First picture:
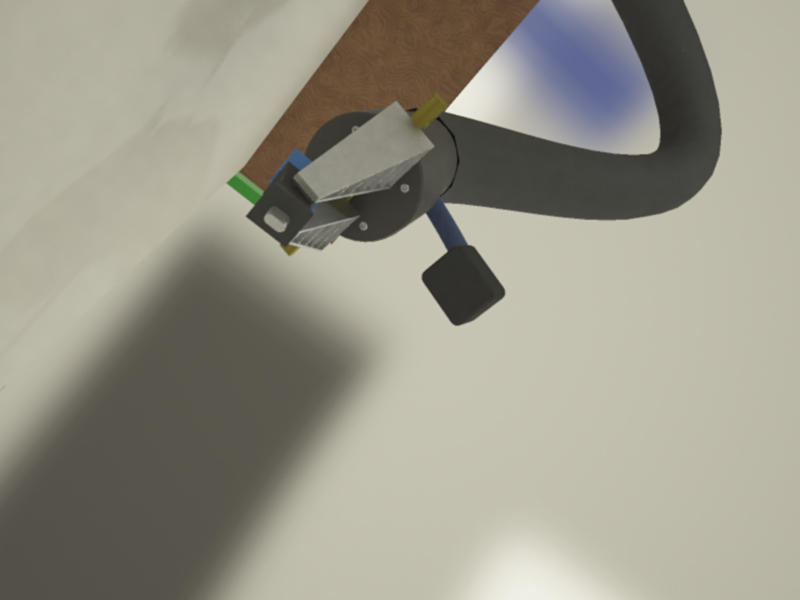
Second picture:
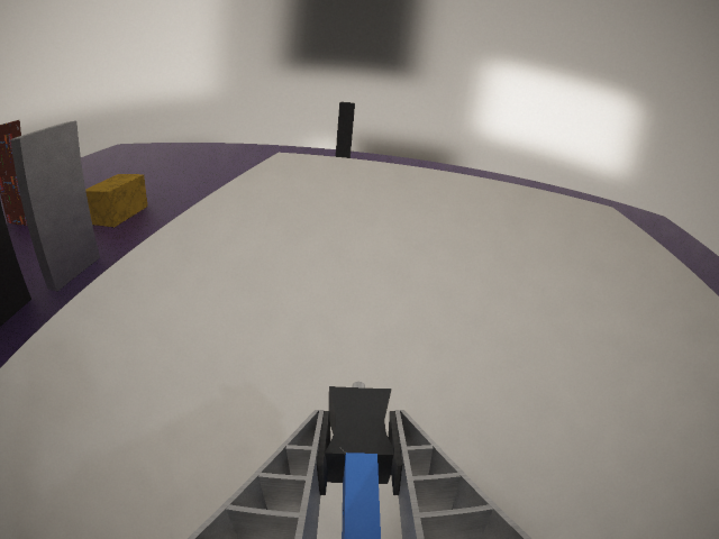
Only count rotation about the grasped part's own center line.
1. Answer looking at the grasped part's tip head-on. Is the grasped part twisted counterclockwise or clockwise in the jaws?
Counterclockwise
